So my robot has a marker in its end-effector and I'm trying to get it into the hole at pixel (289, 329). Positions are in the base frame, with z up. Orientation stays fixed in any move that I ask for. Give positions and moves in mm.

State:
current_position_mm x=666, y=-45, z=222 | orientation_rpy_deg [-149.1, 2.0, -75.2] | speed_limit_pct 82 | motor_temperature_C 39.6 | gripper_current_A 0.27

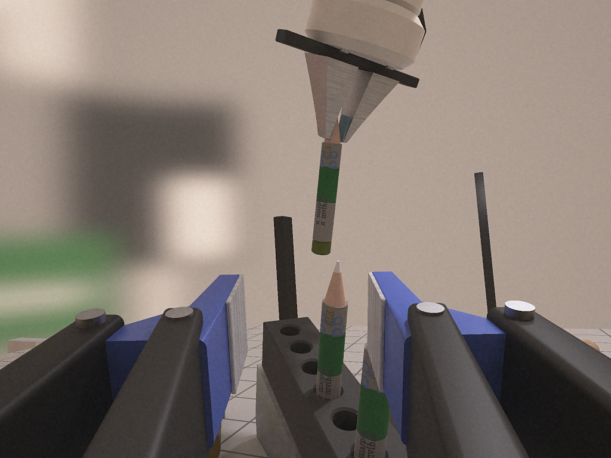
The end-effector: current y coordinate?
-45 mm
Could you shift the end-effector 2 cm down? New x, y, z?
x=666, y=-45, z=202
